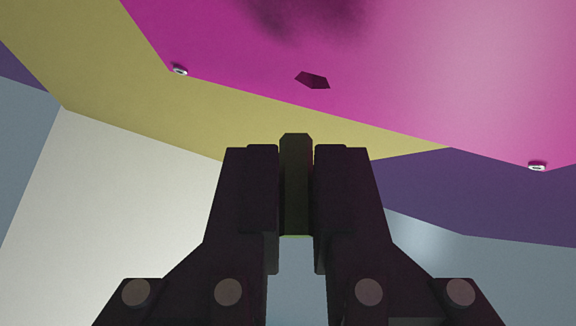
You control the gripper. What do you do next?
Swing the gripped pentagonal peg's back end 15 degrees left and 6 degrees farther from the camera, pivoting on its tip. Then guide it straight in.
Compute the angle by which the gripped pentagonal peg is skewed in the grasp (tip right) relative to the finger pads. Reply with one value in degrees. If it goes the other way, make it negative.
0
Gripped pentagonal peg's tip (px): (296, 137)
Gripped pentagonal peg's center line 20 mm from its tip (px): (296, 216)
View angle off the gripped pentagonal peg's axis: 70 degrees
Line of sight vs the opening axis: 66 degrees
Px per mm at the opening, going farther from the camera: 1.6
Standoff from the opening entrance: 16.0 mm
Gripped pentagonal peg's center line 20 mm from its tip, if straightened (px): (274, 214)
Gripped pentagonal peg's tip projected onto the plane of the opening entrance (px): (312, 81)
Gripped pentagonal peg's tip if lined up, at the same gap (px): (296, 137)
